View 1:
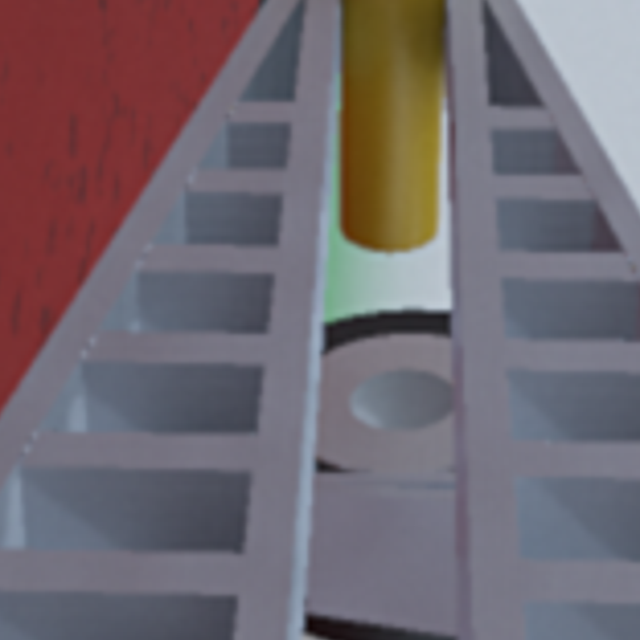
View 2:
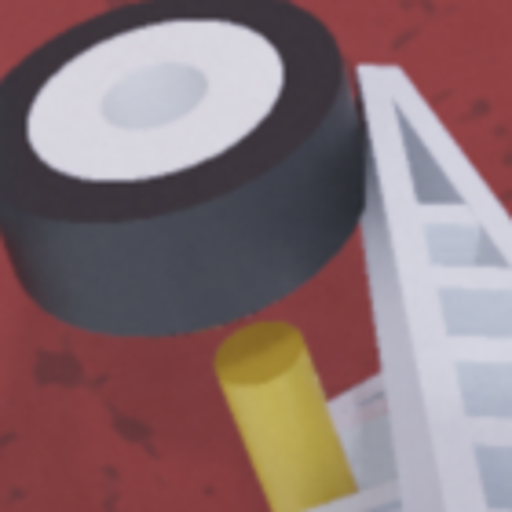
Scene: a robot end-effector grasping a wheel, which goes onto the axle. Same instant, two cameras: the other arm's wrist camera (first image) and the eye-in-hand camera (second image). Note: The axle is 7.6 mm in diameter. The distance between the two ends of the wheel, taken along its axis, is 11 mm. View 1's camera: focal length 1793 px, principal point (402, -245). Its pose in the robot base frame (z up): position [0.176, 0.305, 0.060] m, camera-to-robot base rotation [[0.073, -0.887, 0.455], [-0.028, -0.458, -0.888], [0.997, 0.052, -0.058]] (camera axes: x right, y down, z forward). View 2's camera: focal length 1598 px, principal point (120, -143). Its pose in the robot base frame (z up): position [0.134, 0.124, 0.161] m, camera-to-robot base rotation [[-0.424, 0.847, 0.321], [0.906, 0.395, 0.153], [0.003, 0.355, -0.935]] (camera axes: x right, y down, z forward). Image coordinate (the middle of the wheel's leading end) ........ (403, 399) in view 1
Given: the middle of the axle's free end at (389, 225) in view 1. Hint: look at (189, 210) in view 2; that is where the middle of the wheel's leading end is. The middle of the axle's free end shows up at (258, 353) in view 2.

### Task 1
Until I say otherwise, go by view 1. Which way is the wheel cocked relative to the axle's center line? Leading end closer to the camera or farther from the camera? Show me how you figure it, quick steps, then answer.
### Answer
Leading end at (403, 399)
10 mm back along its center line: (409, 512)
If it were straight, that would be at (401, 505)
The difference has a component of 7.1 px closer to the camera
At about 8.82 px/mm, that's 7.1 / 8.82 = 0.8 mm
Its tail end leans asin(0.8 / 10) = 5° that way, so its leading end points farther from the camera
Final answer: Farther
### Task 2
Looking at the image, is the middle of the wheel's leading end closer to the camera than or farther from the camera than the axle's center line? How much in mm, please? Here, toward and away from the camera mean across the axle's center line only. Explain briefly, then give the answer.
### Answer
View 1: leading end at (403, 399), axle at (389, 225)
View 2: leading end at (189, 210), axle at (258, 353)
Let g be the gap along the axis, d the offset away from view 1's camera, and s the offset to the right in view 1
s ≈ 1.4 mm
In view 1 it looks 13.1 mm out along the axis: 0.85 g - 0.53 d = 13.1
In view 2 it looks -0.9 mm across the axis (right is positive): -0.98 d - 0.22 s = -0.9
Solving: g = 15.8 mm, d = 0.6 mm
Final answer: Farther, 0.6 mm
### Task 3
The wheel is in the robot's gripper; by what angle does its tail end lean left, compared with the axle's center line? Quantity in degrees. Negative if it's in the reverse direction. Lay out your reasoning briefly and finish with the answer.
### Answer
Leading end at (403, 399)
10 mm back along its center line: (409, 512)
If it were straight, that would be at (401, 505)
The difference has a component of 8.1 px right
At about 12.67 px/mm, that's 8.1 / 12.67 = 0.6 mm
Its tail end leans asin(0.6 / 10) = 3° that way, so its leading end points left
Final answer: -3
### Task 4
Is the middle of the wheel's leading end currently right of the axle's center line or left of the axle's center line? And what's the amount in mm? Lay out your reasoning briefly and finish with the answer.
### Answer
Leading end at (403, 399), axle at (389, 225)
Gap along the axis ≈ 15.8 mm
Pushed straight on, it lands at (408, 221)
Its miss has a component of 19.2 px right
Scale that way ≈ 13.39 px/mm
Offset = 19.2 / 13.39 = 1.4 mm
Final answer: Right, 1.4 mm
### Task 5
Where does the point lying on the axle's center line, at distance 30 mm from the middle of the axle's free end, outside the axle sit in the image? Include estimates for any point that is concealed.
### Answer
(382, 553)
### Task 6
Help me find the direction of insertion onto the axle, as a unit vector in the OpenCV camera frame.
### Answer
[0.02, -0.95, -0.30]
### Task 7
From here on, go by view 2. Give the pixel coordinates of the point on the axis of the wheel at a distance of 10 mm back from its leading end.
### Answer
(157, 107)
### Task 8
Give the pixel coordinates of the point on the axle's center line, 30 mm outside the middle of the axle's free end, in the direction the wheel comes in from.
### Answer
(138, 47)
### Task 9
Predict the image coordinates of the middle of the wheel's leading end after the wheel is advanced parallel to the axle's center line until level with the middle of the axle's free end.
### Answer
(251, 366)
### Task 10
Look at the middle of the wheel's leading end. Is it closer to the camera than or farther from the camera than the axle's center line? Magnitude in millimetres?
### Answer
Closer, 1.3 mm
